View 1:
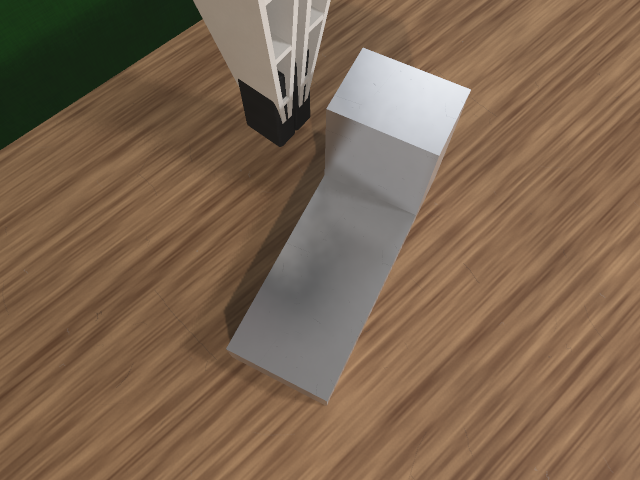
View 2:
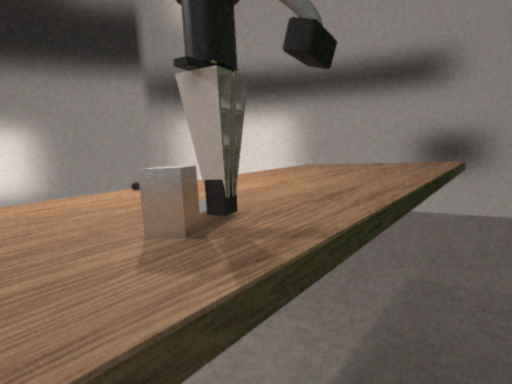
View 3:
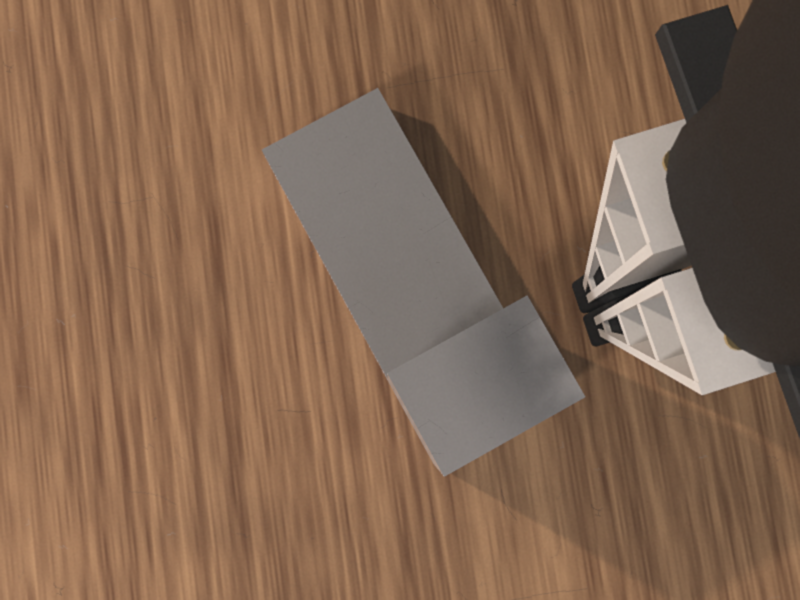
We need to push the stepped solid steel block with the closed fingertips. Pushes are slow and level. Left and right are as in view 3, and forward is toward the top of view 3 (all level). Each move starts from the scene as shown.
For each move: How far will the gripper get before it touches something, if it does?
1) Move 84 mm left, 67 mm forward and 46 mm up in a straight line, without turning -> All the way
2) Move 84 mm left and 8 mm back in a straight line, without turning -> About 16 mm
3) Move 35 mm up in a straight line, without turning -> All the way
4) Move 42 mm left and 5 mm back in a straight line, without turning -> About 16 mm
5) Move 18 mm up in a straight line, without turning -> All the way
